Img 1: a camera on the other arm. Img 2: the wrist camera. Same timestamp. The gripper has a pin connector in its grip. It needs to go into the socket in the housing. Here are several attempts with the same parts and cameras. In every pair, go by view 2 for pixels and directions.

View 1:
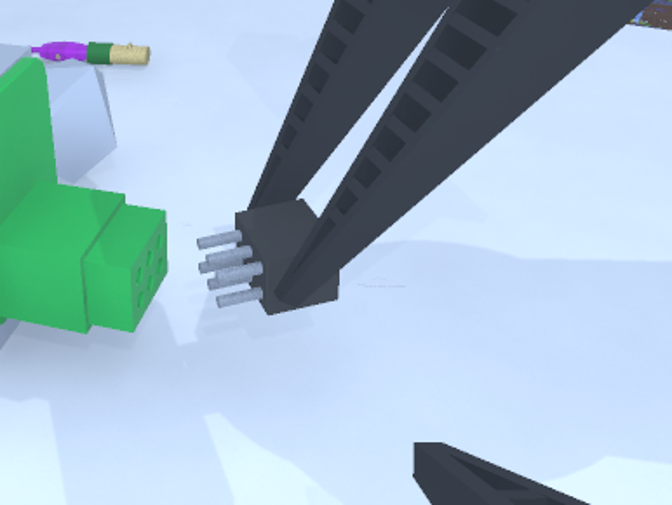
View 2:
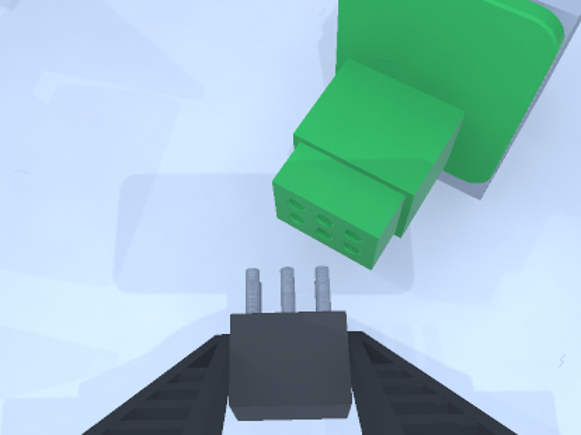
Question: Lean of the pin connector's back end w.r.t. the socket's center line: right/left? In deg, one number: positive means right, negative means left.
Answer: 32
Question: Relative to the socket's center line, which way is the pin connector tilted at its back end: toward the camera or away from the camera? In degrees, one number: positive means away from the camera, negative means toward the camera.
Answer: -12
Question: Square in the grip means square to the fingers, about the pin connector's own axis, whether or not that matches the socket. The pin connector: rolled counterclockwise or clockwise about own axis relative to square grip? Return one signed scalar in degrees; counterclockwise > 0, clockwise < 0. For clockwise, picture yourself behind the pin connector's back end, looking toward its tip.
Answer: 1
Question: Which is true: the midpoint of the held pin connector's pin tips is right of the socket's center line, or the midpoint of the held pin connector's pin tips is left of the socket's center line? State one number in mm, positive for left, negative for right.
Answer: 1
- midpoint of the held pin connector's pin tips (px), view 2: (287, 276)

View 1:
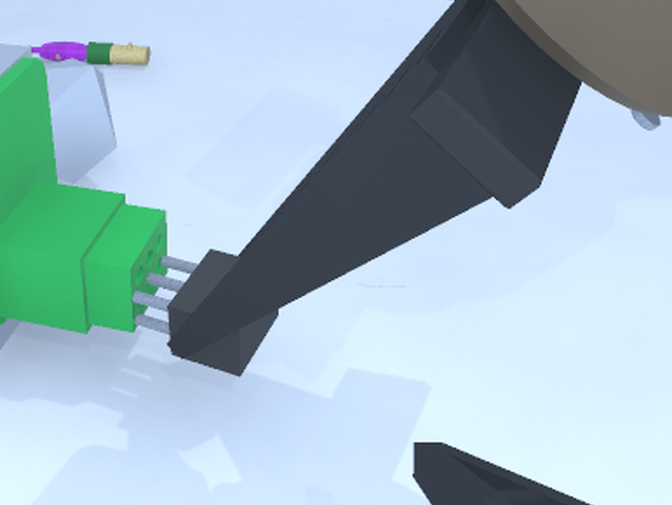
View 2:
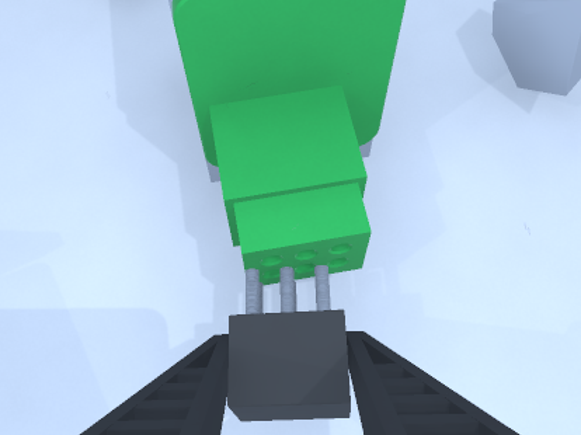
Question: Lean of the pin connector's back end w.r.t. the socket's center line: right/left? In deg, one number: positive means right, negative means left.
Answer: -9
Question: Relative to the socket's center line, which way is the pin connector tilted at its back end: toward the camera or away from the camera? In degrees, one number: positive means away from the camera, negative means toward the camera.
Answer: -1
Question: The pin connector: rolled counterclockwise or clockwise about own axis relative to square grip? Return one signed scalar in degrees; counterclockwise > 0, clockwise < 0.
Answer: 4
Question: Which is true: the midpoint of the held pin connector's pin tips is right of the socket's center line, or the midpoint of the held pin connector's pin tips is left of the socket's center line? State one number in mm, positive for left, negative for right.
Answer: 5
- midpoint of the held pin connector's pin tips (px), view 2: (288, 276)

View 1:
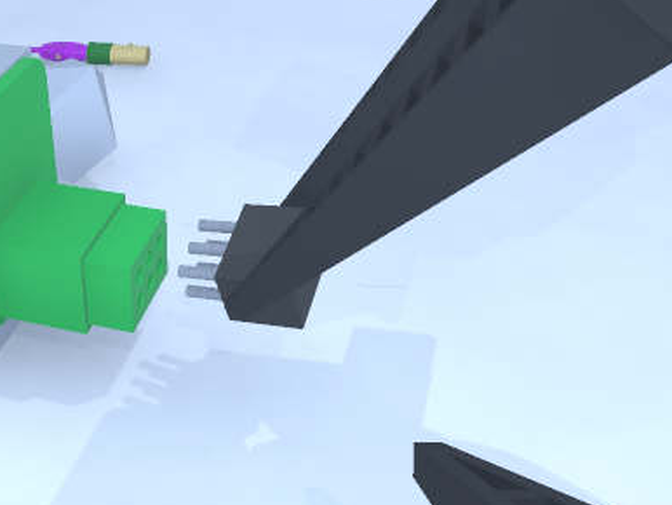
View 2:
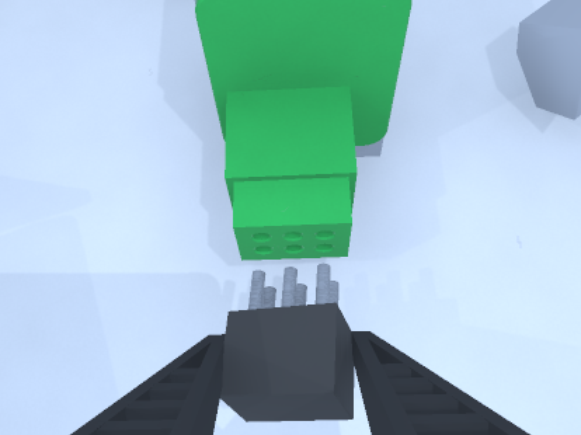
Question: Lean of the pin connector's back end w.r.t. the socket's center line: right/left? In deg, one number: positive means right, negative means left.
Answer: -5
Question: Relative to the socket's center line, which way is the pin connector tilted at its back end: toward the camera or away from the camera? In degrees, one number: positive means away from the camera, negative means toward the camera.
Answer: -9
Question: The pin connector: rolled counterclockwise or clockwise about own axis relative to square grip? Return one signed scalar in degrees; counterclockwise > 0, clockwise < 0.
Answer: 17
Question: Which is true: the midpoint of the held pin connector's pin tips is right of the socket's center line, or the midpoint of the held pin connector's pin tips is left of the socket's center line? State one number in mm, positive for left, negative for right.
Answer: 0
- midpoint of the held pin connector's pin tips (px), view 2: (295, 278)

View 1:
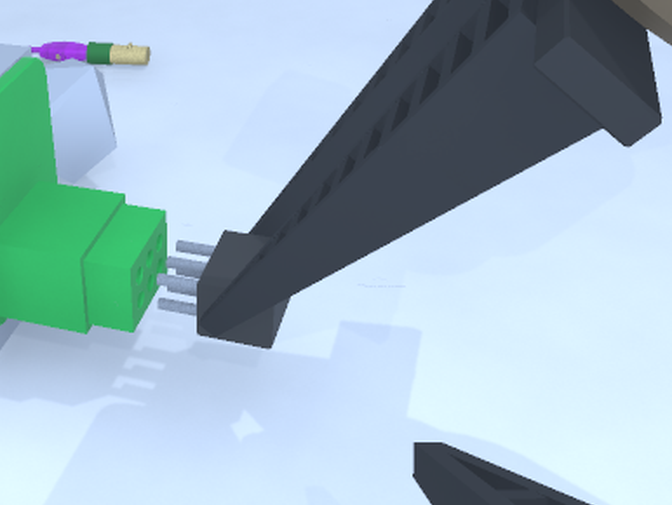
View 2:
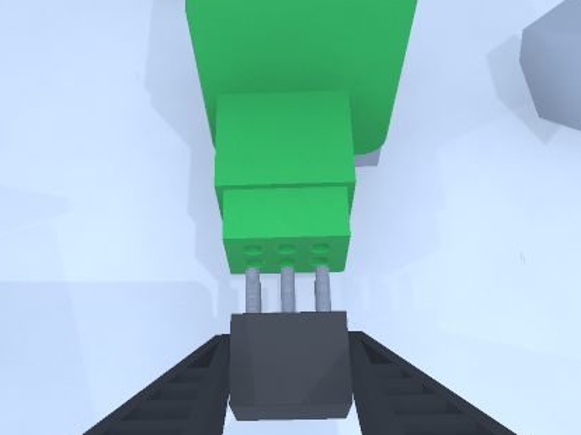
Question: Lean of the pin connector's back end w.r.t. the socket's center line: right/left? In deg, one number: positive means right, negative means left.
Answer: 0
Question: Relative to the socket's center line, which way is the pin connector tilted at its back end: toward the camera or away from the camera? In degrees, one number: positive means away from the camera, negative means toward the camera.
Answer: 0
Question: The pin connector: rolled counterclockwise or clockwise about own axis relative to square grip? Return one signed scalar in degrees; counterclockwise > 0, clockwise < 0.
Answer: 0
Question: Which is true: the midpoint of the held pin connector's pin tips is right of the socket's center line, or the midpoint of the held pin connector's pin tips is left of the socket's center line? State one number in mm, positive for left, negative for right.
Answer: 0
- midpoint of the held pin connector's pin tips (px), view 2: (287, 276)
